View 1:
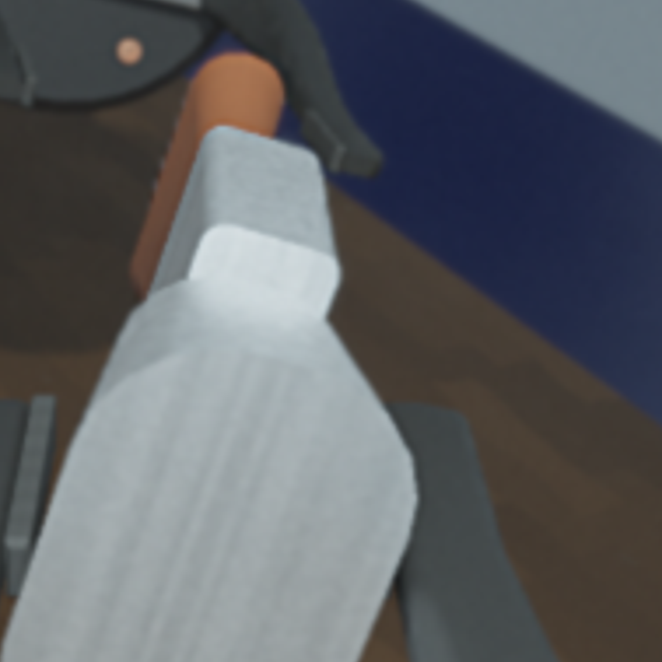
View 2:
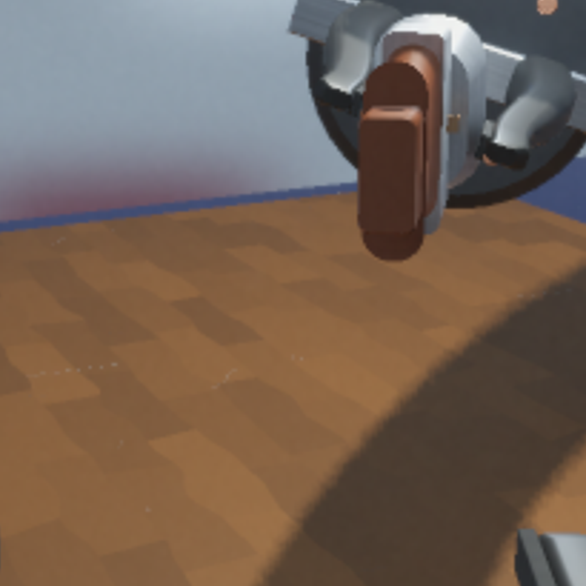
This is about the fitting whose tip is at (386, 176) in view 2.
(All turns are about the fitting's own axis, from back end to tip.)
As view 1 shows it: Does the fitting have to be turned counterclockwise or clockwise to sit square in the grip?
counterclockwise
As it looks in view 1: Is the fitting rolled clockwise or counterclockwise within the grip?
clockwise
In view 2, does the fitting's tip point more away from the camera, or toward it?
toward
